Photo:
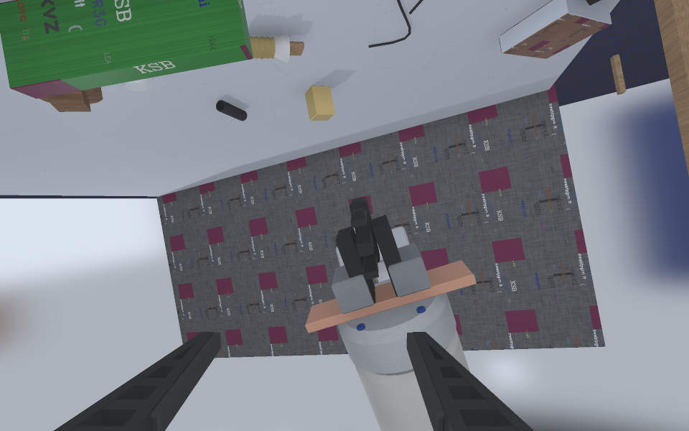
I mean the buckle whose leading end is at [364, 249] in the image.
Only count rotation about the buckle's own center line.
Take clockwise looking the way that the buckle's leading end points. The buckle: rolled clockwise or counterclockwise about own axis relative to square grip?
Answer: Counterclockwise
